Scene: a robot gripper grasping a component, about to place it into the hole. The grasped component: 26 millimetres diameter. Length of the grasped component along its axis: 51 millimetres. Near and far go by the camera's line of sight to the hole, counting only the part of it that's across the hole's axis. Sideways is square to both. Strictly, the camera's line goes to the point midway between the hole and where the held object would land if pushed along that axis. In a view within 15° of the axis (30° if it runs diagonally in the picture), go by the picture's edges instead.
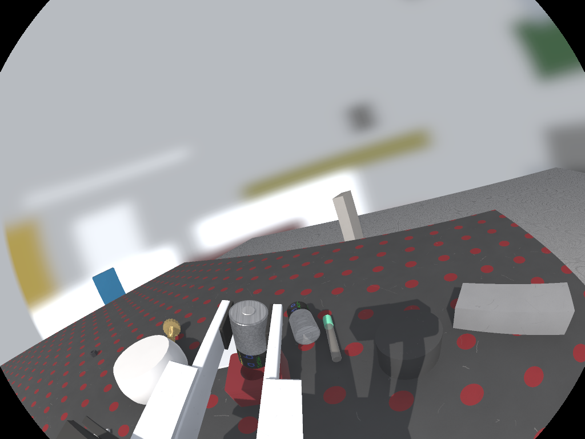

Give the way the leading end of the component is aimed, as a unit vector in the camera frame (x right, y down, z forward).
[-0.02, 0.96, 0.27]

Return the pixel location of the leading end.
[254, 356]

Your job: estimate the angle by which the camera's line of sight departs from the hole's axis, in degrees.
48.0°

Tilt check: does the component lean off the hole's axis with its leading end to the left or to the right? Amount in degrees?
left, 13.1°

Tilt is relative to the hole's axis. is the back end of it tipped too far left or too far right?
right

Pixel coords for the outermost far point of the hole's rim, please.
[250, 358]

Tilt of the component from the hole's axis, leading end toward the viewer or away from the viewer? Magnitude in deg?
away, 16.6°

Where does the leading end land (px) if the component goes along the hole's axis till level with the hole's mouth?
[260, 365]

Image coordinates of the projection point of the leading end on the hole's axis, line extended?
[250, 358]
